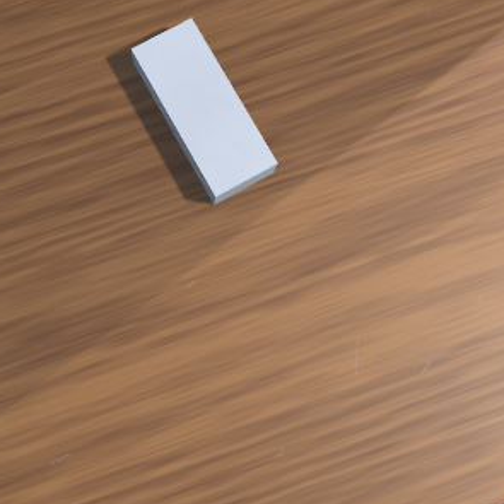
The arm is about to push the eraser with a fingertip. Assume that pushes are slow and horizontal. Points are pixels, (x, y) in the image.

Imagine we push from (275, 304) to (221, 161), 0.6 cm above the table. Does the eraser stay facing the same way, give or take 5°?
Yes.
